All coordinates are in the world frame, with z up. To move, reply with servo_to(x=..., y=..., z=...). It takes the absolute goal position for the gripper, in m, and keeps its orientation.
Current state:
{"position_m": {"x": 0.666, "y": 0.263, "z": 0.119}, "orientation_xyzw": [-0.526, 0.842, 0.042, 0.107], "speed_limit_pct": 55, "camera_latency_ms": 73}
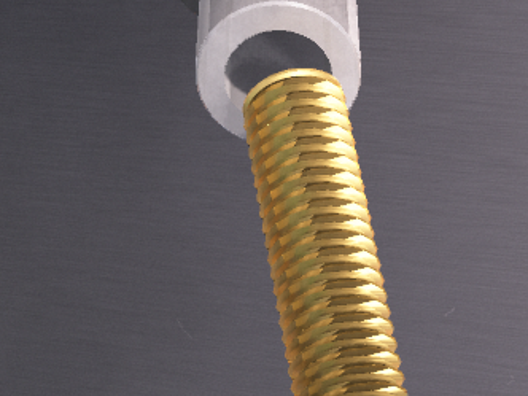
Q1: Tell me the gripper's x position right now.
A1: 0.666
